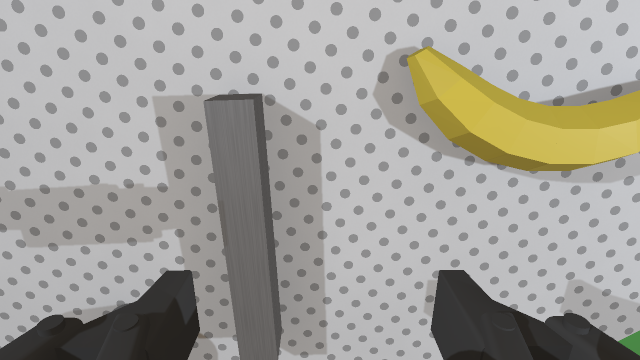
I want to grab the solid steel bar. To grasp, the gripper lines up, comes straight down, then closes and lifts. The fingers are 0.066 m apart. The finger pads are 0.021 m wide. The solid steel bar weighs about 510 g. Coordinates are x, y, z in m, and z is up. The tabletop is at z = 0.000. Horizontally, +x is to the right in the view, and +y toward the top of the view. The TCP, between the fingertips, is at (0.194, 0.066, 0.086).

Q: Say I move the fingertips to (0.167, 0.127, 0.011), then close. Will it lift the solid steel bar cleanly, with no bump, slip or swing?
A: No
